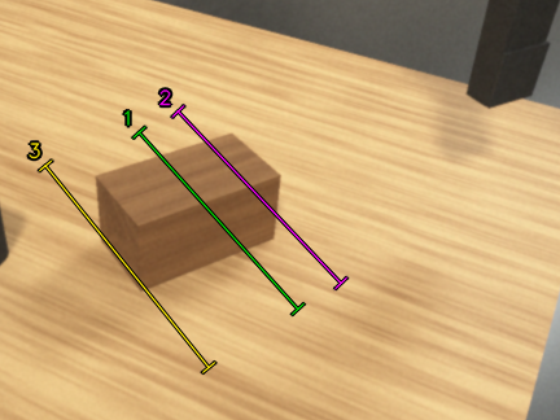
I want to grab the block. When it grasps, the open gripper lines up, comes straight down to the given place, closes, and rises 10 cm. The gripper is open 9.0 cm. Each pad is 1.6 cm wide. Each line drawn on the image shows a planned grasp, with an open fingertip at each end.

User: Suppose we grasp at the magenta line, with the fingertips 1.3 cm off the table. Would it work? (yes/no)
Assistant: yes
